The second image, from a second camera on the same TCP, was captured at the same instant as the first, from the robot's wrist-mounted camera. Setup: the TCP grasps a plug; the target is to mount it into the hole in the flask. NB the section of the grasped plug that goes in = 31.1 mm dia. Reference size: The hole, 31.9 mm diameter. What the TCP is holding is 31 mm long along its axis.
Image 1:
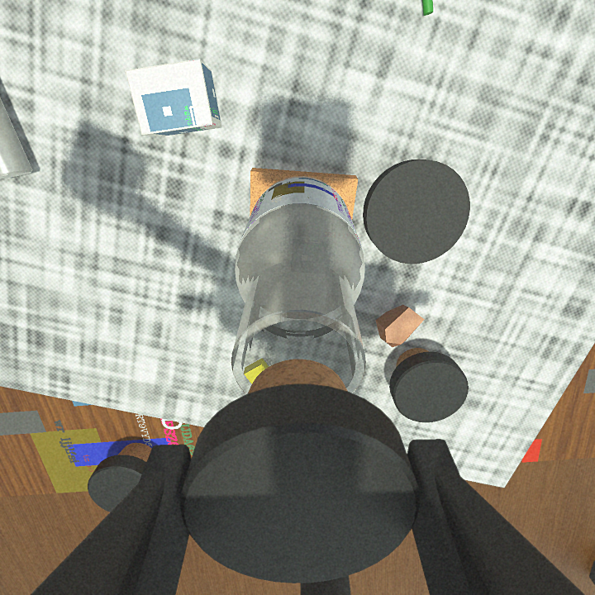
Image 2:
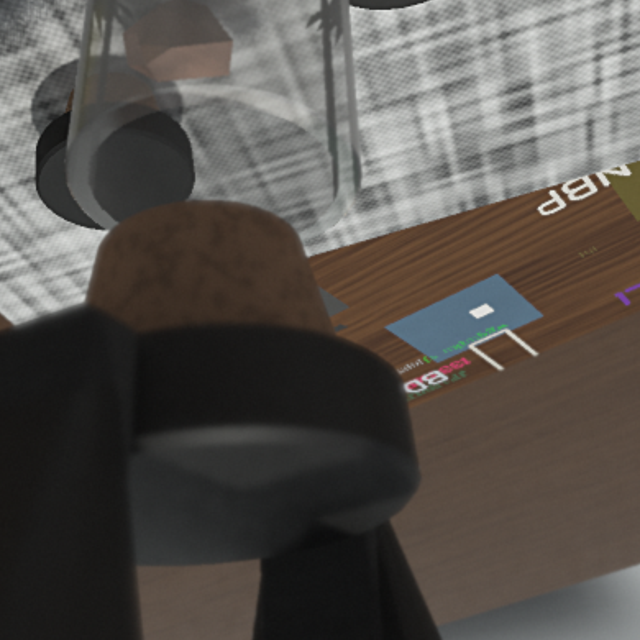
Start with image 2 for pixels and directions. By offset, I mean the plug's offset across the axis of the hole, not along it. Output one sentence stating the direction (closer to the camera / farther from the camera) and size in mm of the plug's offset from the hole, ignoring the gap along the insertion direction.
The plug is 1.0 mm farther from the camera.
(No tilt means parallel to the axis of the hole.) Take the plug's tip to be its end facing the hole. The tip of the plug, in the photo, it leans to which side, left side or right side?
left
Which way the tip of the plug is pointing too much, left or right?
It points too much to the left.
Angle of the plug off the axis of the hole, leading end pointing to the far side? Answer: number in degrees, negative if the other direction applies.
1
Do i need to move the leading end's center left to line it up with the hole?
No
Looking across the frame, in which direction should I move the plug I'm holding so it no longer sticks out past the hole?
To the right.
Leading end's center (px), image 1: (297, 399)
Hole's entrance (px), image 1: (298, 367)
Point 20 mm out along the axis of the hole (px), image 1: (297, 424)
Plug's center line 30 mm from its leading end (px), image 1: (300, 510)
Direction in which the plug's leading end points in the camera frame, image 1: [-0.02, -0.43, 0.90]
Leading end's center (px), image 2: (200, 259)
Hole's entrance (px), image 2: (214, 186)
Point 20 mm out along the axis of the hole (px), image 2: (210, 326)
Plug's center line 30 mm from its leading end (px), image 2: (214, 501)
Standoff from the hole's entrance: 10.4 mm
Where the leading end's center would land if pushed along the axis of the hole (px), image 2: (203, 190)
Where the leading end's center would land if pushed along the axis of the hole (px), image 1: (298, 372)
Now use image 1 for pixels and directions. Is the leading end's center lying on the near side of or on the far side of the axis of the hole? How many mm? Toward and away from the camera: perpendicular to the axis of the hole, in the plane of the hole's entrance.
Far side, 1.7 mm
